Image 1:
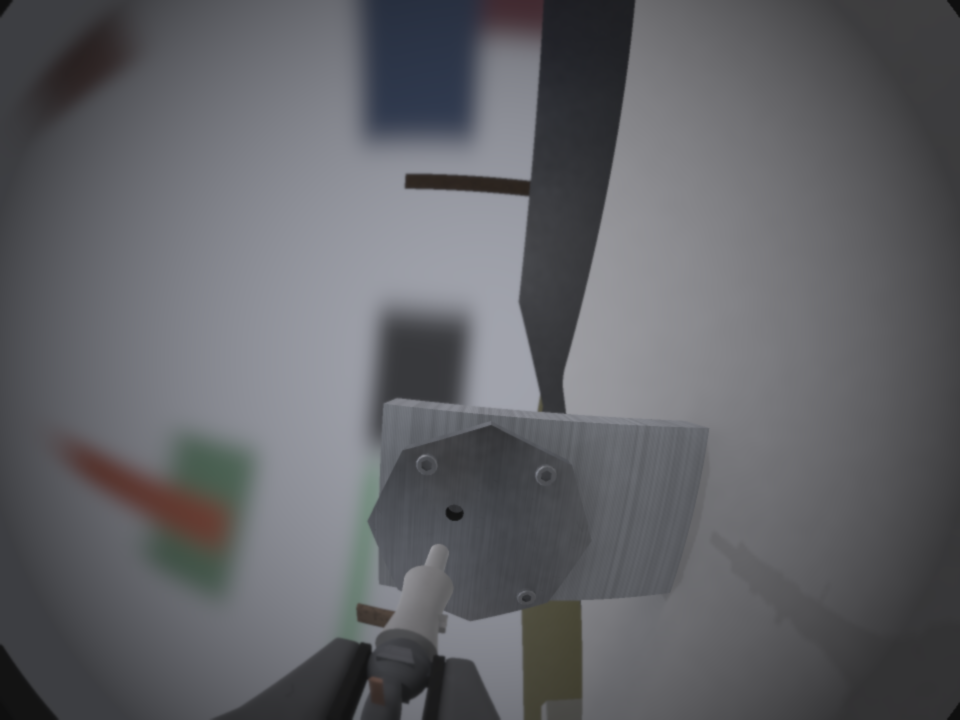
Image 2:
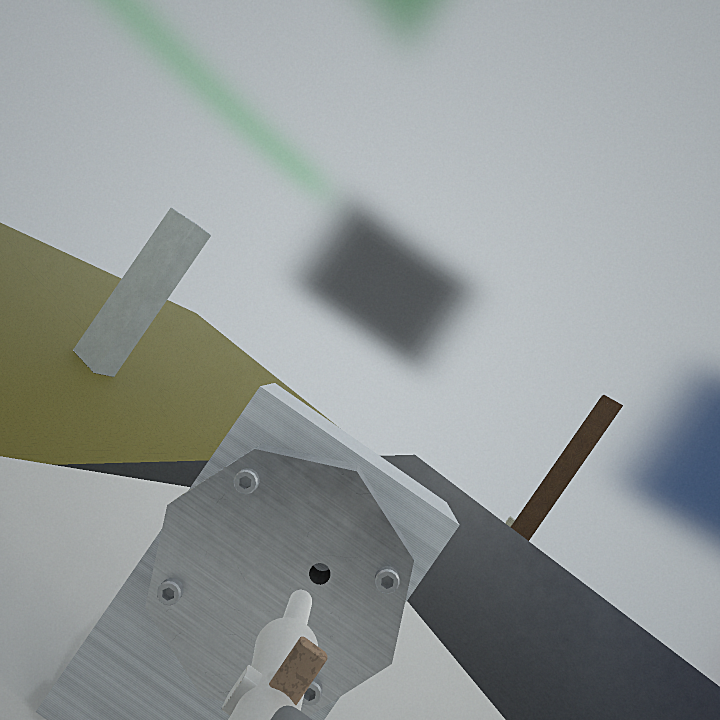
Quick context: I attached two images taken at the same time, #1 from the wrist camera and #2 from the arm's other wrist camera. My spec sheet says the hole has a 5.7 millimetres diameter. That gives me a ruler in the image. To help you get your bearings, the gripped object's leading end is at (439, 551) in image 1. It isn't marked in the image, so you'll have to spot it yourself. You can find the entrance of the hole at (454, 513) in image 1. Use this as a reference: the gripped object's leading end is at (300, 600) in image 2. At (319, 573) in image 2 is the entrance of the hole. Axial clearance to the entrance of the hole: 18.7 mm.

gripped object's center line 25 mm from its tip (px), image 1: (420, 608)
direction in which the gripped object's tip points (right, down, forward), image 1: [0.06, -0.01, 1.00]
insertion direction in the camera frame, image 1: [0.02, 0.01, 1.00]
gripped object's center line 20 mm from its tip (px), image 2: (282, 665)
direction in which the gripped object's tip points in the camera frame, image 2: [0.01, 0.05, 1.00]
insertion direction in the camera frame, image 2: [0.02, 0.01, 1.00]
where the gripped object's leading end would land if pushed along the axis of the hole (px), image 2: (312, 559)
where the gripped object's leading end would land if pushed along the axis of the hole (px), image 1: (446, 523)

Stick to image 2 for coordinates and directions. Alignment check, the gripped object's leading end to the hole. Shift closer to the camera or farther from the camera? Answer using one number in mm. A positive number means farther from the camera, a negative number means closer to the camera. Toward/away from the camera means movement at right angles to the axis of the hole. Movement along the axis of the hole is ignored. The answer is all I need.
3.3

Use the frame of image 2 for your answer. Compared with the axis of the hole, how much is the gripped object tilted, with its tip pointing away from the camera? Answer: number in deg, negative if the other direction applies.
3

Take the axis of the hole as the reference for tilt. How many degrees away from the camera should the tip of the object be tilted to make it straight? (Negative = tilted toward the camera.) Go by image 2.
-3°

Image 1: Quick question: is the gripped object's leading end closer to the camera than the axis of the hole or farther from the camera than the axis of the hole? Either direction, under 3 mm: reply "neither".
farther

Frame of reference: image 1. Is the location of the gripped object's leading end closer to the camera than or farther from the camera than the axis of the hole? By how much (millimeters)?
4.1 mm farther

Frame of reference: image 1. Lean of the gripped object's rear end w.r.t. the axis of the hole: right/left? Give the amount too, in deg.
2 degrees left

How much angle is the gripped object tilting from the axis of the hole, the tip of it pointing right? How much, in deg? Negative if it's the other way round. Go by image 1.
2
